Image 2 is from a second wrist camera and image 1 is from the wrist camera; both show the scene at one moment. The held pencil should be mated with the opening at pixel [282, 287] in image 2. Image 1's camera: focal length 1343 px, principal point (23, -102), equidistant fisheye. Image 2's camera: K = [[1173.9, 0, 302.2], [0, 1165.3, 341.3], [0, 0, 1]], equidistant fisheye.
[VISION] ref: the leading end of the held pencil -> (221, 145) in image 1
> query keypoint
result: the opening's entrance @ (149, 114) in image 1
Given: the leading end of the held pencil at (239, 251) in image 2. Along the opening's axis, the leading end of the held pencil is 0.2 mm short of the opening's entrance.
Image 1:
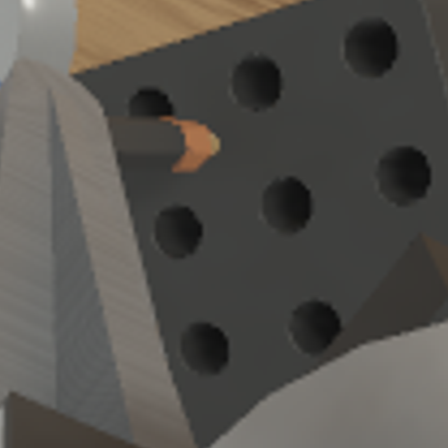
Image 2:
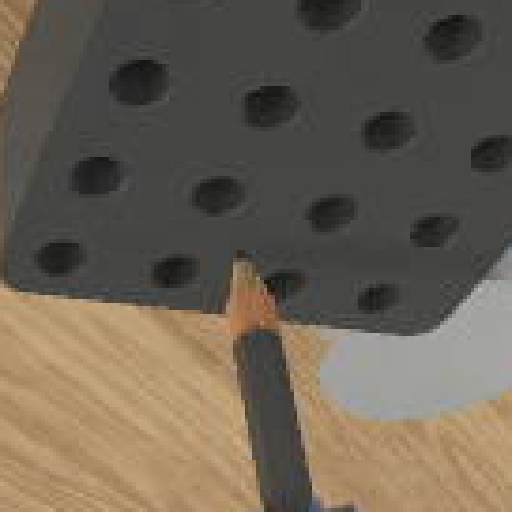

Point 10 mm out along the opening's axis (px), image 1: (117, 116)
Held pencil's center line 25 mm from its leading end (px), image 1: (133, 144)
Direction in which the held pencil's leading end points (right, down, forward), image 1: [0.61, 0.16, 0.78]
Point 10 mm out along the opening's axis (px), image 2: (293, 335)
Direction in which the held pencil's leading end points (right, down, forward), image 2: [-0.18, -0.87, 0.46]
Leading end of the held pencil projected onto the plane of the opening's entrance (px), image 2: (239, 250)
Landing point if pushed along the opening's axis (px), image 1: (222, 145)
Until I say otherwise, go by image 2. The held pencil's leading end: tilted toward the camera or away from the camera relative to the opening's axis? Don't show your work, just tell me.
Toward
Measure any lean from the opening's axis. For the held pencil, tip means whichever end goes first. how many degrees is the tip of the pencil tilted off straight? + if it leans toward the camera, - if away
+5°
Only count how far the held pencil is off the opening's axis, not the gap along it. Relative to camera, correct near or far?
Far
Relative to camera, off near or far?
Near
